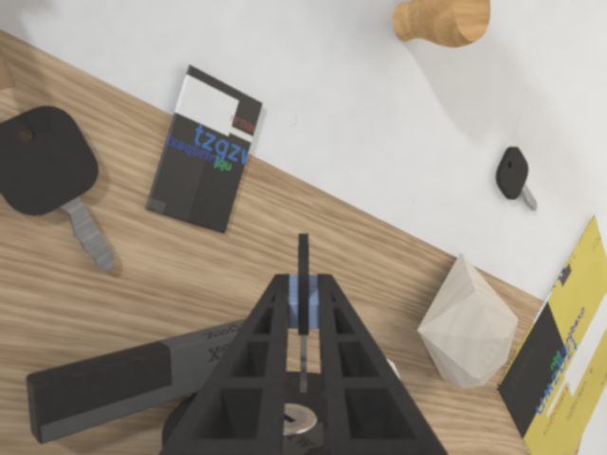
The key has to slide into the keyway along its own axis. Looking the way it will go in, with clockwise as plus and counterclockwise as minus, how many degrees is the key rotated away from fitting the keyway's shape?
+40°

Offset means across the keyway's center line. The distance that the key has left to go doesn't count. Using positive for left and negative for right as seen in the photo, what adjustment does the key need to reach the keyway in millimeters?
+5.2 mm

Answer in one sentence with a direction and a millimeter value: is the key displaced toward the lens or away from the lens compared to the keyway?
It is displaced 3.3 mm away from the lens.

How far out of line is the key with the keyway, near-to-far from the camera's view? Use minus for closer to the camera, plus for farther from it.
+3.3 mm

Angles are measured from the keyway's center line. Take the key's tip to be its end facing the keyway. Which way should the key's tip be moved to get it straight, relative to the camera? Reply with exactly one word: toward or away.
toward

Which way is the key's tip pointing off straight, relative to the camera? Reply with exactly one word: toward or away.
away

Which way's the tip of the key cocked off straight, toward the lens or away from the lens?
Away
